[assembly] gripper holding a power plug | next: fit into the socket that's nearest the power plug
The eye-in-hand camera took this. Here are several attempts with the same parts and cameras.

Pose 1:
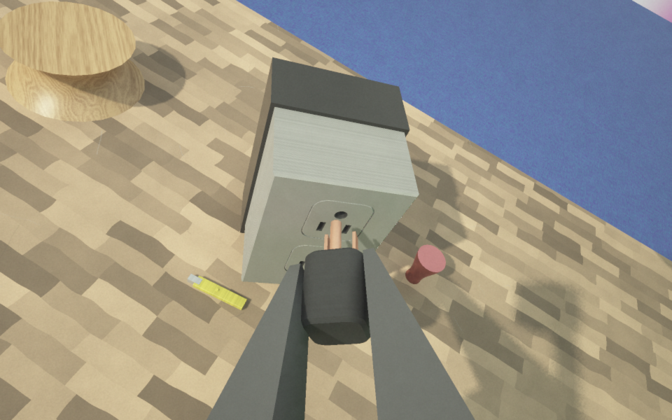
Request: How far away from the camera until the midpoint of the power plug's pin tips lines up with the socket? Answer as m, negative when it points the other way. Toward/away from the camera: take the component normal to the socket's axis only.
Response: +0.0062

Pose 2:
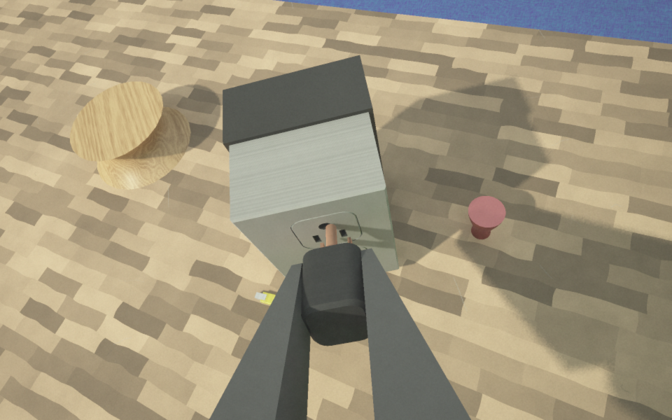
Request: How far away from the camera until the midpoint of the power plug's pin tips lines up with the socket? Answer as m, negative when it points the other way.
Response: +0.0004

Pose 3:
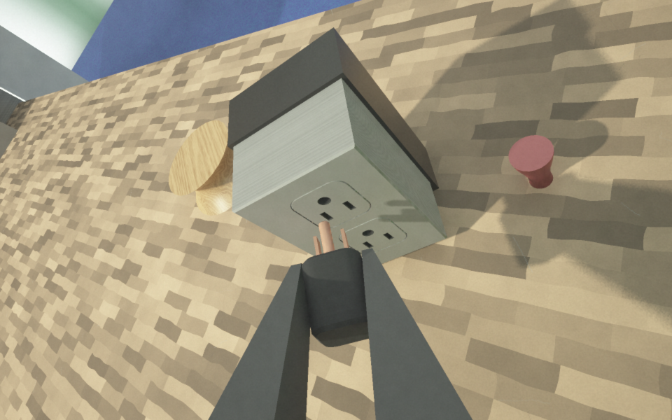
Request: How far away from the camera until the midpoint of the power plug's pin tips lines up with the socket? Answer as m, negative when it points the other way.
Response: -0.0013

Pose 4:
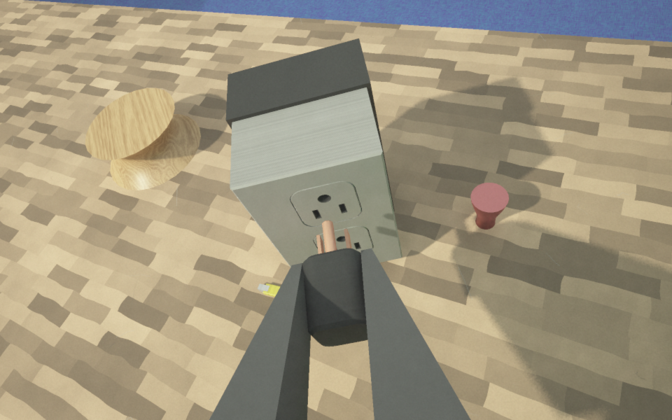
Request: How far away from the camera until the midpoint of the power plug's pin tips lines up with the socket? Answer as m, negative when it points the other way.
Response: 0.0000

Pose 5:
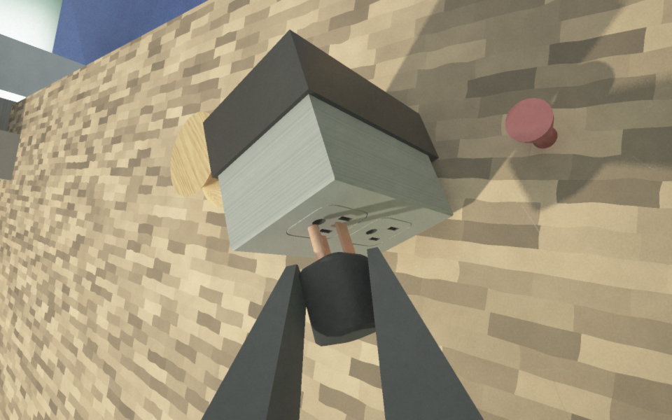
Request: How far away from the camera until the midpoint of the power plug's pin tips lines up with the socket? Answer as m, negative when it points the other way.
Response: +0.0034

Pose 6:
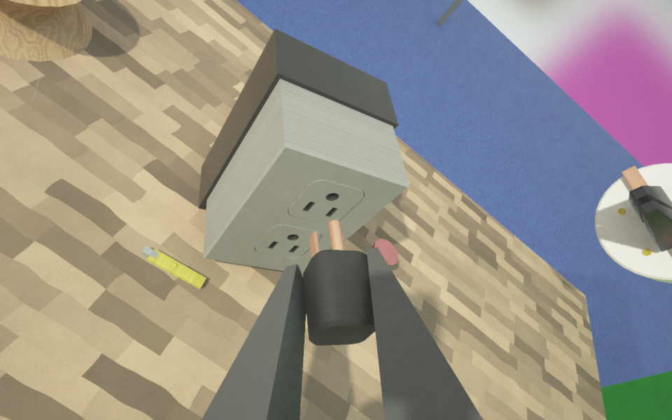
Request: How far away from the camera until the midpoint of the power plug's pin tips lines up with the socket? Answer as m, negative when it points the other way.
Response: +0.0032

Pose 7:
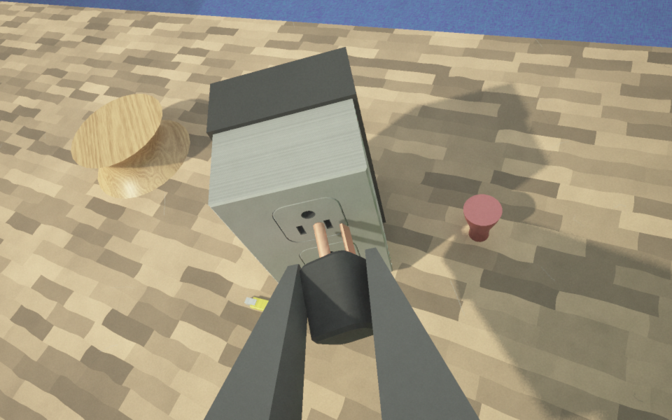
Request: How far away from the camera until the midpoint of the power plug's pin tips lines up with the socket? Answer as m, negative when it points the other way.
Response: -0.0003

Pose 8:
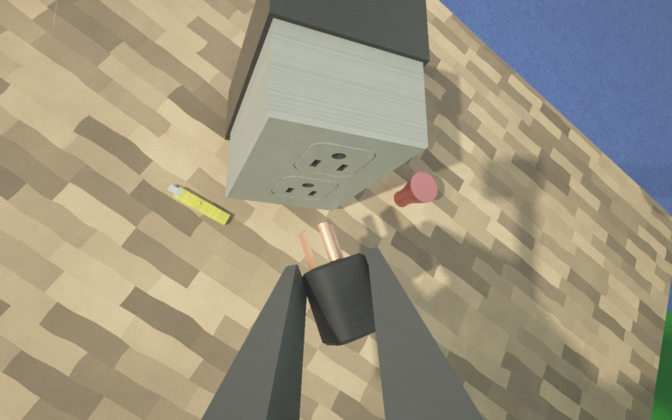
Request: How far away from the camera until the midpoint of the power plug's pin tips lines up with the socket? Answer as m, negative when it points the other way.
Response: -0.0066
